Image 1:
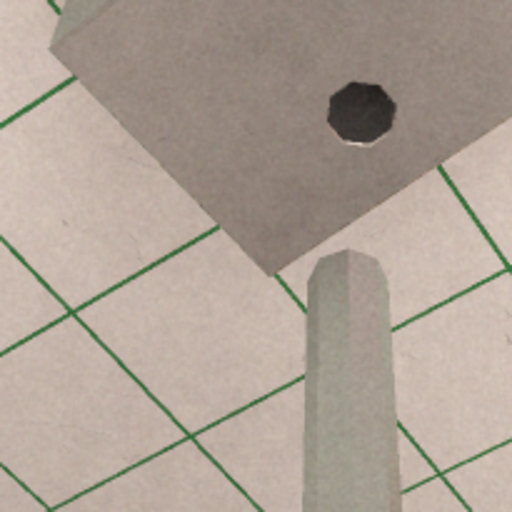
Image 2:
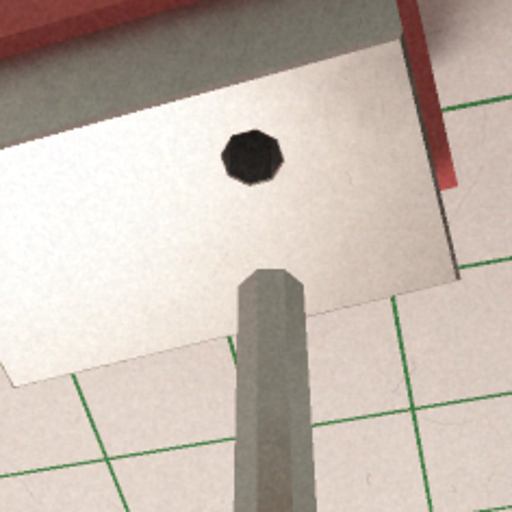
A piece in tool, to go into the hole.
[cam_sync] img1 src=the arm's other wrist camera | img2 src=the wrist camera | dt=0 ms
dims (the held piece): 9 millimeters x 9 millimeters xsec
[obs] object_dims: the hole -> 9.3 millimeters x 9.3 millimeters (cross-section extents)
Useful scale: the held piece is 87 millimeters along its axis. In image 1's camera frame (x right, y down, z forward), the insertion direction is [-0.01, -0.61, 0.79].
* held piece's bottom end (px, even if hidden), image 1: (347, 280)
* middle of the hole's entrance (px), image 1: (361, 114)
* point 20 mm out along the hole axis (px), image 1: (364, 185)
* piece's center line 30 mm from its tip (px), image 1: (351, 444)
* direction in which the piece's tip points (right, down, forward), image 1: [-0.01, -0.61, 0.79]
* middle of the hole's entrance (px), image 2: (252, 158)
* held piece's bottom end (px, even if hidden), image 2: (270, 294)
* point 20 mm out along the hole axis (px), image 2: (251, 221)
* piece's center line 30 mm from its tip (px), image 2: (273, 437)
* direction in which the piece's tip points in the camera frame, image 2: [-0.01, -0.61, 0.79]
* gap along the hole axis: 40.2 mm
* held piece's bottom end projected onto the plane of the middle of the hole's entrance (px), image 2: (269, 155)
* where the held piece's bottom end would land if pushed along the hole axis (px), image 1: (344, 123)
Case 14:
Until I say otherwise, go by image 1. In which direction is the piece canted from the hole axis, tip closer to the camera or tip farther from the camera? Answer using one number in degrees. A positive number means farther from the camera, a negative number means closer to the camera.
0
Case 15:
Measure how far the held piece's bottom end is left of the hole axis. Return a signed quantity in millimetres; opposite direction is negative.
2.4
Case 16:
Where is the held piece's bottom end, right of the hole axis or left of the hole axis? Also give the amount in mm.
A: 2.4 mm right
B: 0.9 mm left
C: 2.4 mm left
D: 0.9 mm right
C
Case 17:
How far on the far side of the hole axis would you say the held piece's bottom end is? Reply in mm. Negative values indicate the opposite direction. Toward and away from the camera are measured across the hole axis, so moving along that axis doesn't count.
1.4
